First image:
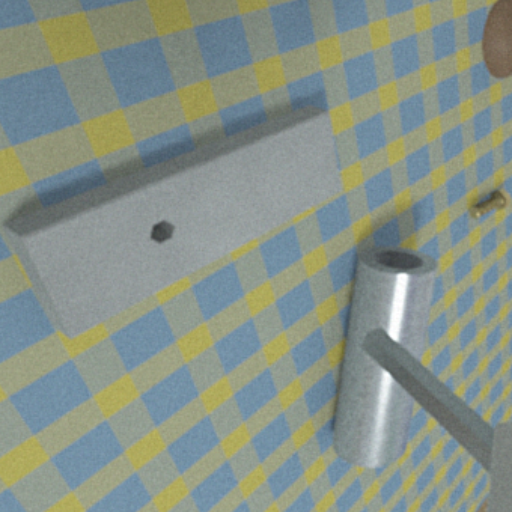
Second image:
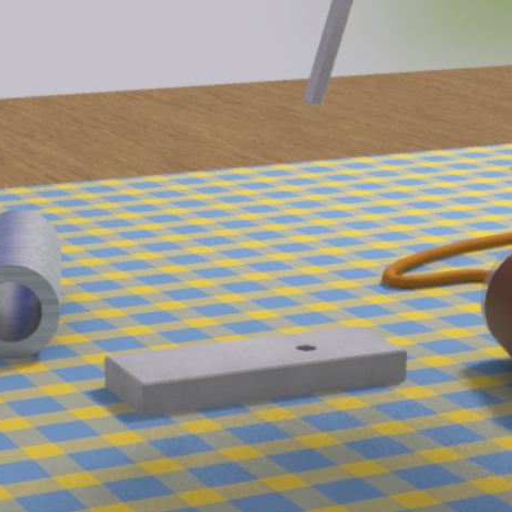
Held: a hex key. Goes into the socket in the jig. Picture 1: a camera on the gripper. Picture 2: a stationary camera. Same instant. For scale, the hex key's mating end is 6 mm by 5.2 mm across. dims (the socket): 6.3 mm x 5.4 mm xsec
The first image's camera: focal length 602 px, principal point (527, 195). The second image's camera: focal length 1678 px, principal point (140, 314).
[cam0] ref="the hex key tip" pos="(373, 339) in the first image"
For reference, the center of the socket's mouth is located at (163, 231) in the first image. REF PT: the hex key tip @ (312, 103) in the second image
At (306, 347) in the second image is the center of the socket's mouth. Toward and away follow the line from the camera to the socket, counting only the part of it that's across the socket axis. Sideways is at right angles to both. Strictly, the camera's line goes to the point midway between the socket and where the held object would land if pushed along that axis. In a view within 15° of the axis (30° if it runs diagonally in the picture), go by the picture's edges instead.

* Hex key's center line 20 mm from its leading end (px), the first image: (433, 395)
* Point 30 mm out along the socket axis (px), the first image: (240, 271)
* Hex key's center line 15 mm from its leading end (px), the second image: (327, 51)
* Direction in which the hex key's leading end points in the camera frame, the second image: [-0.26, 0.94, 0.21]
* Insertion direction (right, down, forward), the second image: [0.00, 0.96, 0.27]
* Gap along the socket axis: 70.7 mm
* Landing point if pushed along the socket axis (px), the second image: (305, 347)
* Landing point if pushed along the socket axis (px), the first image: (163, 232)
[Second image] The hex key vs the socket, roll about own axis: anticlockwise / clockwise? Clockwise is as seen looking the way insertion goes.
Clockwise
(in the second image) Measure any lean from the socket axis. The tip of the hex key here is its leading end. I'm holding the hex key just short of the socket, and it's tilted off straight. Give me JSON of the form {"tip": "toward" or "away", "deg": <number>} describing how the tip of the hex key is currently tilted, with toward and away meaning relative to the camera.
{"tip": "toward", "deg": 5}
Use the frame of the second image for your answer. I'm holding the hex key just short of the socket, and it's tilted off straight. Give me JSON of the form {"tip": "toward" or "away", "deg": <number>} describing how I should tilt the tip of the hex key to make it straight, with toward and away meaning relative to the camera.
{"tip": "away", "deg": 5}
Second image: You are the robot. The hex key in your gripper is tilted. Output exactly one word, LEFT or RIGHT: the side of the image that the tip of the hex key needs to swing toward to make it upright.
RIGHT
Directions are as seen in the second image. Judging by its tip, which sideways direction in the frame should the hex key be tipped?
Right
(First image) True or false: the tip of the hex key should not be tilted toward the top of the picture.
True
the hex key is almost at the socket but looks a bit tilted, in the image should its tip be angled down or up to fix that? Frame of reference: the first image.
its tip should be angled down.
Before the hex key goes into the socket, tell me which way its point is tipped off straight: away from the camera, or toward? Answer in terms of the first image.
Away
